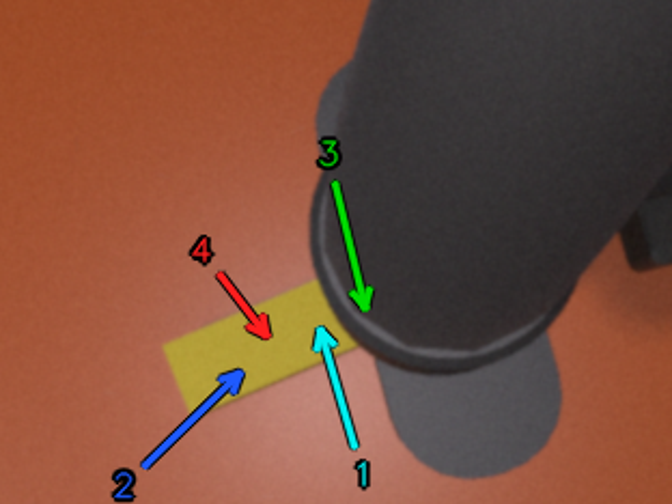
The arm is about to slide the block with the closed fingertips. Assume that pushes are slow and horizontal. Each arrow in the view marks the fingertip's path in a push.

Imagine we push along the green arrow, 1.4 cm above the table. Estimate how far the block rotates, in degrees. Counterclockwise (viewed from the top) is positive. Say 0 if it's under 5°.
-23
